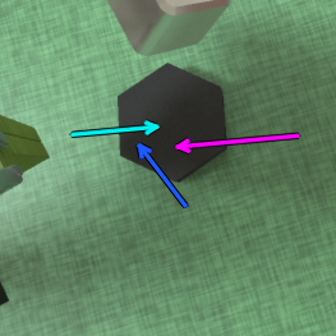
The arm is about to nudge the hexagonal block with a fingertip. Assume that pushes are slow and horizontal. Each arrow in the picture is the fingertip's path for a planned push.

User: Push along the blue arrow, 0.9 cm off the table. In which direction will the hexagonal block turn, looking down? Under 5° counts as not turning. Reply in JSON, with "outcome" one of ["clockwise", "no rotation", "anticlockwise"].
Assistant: {"outcome": "clockwise"}
